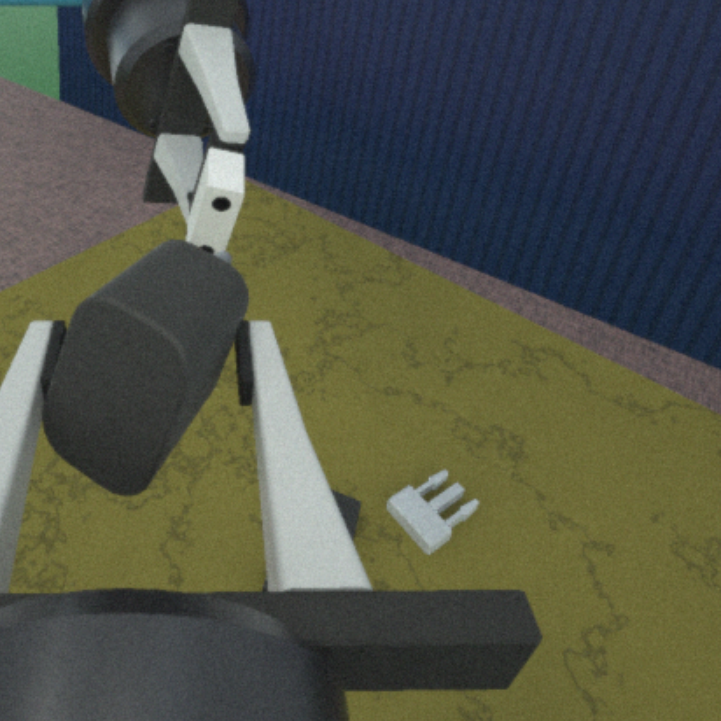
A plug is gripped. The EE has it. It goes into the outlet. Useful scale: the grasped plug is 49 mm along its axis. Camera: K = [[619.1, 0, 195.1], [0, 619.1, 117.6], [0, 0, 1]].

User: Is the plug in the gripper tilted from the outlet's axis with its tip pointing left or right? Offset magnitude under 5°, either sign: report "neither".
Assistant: Right
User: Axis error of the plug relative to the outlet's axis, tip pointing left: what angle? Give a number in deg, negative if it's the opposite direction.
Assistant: -21
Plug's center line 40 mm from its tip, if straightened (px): (205, 449)
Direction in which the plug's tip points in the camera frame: [0.39, -0.14, 0.91]
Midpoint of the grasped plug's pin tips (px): (211, 290)
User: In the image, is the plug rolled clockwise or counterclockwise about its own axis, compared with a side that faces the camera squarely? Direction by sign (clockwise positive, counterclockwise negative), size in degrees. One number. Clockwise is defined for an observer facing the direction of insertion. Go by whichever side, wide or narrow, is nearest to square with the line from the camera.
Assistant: -19
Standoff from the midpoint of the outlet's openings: 25.0 mm
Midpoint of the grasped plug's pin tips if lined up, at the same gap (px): (210, 297)
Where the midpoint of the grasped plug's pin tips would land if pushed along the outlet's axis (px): (214, 222)
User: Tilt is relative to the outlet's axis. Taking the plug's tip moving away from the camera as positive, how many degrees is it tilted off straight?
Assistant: 23°
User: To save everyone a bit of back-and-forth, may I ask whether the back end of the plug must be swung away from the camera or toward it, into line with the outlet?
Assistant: Away
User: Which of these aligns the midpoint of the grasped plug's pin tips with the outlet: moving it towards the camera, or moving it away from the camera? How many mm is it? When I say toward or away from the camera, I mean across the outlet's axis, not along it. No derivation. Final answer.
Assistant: Away, 2.6 mm
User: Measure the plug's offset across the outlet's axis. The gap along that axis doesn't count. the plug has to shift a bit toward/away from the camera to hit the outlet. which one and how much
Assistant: away, 2.6 mm
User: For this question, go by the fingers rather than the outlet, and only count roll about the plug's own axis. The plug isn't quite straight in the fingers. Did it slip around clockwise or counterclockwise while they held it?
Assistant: It slipped around clockwise, 20 degrees.
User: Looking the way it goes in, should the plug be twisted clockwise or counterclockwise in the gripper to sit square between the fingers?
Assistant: It should be twisted counterclockwise in the gripper.
